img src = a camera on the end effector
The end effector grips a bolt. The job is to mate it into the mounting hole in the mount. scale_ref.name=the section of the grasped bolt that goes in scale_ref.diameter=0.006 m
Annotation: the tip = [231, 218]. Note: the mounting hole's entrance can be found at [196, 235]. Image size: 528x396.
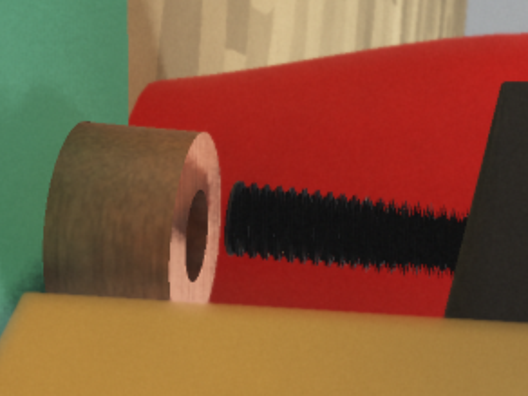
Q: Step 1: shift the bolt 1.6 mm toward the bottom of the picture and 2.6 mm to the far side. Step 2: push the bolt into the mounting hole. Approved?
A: Not yet. That move goes the wrong way. Move the bolt 1.6 mm toward the bottom of the picture and 2.6 mm to the near side. Then guide it straight in.
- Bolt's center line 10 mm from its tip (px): [363, 233]
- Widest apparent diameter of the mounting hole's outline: 93 px
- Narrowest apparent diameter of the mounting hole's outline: 22 px
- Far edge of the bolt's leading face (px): [238, 218]
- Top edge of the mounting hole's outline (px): [201, 189]
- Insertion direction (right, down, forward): [-1.00, -0.09, -0.04]
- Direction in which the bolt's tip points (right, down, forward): [-0.99, -0.11, -0.07]
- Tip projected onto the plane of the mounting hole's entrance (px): [206, 215]
